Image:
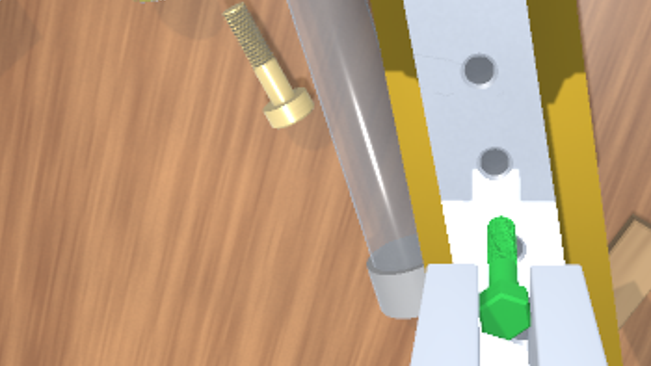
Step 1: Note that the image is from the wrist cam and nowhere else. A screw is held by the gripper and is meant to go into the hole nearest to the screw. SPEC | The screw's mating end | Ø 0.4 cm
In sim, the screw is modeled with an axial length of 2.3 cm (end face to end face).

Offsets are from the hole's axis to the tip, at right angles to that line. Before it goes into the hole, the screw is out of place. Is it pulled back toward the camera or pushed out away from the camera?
Pushed out
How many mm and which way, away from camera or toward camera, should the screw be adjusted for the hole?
3.6 mm toward the camera.
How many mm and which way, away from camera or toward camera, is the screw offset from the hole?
3.6 mm away from the camera.
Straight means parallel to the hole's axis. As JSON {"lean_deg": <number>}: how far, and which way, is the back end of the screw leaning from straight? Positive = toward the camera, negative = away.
{"lean_deg": -4}
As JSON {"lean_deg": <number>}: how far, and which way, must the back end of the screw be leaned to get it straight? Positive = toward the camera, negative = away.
{"lean_deg": 4}
